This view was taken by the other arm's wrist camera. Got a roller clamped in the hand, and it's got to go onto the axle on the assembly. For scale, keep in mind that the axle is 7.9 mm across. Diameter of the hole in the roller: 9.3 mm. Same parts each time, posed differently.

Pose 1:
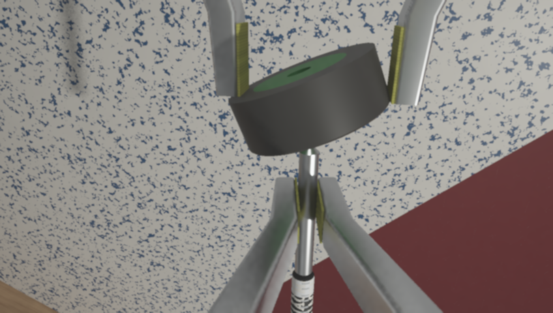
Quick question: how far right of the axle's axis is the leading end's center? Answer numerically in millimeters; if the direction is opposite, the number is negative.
2

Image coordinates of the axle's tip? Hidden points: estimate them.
(309, 147)

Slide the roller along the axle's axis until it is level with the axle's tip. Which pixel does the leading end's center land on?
(315, 148)

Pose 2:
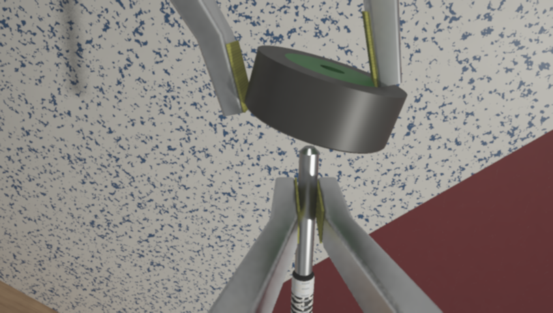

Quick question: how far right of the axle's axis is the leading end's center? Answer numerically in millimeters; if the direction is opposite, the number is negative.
2

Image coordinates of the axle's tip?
(309, 147)

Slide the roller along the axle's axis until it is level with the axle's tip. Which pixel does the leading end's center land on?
(313, 147)

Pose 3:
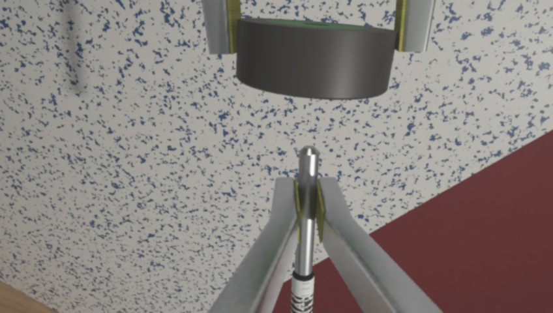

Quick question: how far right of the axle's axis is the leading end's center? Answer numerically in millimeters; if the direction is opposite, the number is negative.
-1

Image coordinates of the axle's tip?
(309, 147)

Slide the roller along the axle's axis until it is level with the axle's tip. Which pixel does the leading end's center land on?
(307, 145)

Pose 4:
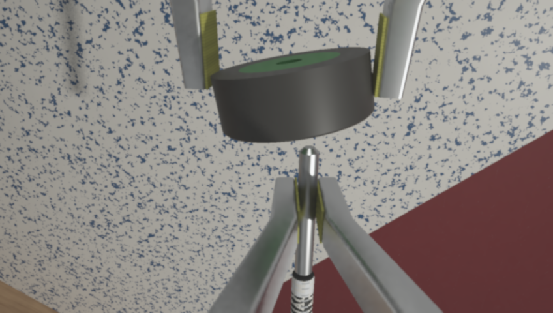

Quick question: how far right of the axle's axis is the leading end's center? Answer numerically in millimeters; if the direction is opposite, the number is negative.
-5

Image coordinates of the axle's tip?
(309, 147)

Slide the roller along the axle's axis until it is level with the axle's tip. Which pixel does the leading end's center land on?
(296, 151)

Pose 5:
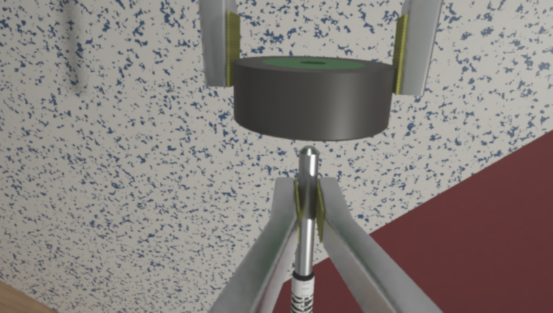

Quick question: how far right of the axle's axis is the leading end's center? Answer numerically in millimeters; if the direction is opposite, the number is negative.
0

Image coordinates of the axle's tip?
(309, 147)

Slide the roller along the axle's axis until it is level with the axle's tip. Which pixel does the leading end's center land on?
(308, 152)

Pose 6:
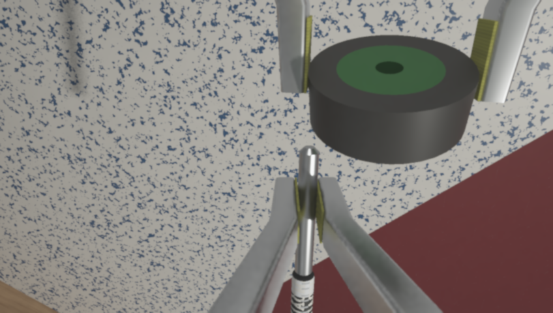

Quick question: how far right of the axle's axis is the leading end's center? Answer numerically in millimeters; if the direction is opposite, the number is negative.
27

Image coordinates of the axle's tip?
(309, 147)

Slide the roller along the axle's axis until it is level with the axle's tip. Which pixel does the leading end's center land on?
(380, 149)

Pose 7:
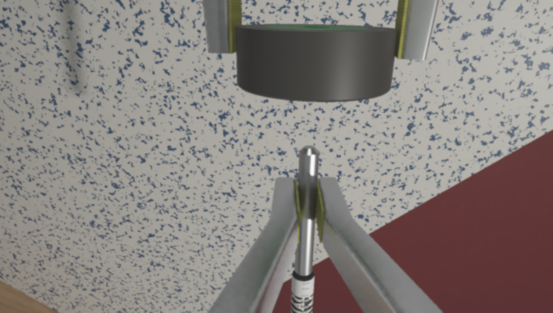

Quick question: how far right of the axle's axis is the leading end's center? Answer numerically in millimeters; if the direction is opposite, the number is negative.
0

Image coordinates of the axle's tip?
(309, 147)

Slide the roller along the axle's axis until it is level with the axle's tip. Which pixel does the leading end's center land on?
(309, 147)
